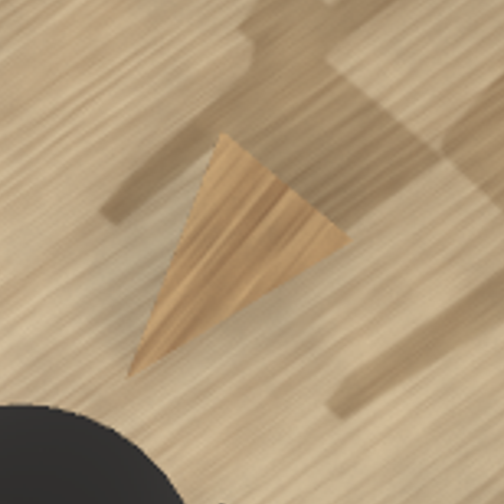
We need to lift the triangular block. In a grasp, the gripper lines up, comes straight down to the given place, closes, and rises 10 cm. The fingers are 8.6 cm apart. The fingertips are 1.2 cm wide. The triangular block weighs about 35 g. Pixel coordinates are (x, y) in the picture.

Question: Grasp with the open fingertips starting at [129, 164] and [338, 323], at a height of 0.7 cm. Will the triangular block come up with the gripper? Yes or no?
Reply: Yes
